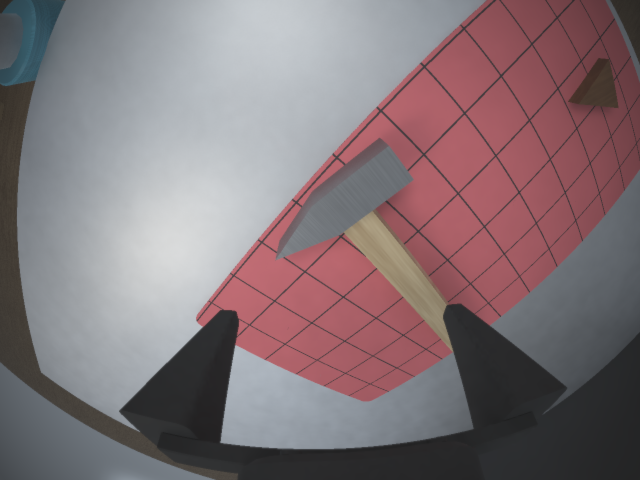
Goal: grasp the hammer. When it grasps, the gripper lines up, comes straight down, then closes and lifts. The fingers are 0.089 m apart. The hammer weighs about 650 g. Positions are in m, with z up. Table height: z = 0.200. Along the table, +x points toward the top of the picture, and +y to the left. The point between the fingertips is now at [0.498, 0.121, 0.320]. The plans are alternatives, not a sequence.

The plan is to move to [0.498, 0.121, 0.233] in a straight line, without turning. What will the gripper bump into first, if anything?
Nothing

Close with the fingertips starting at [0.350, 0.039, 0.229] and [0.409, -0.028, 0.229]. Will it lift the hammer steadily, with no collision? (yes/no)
no

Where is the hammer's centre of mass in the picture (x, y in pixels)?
[356, 209]
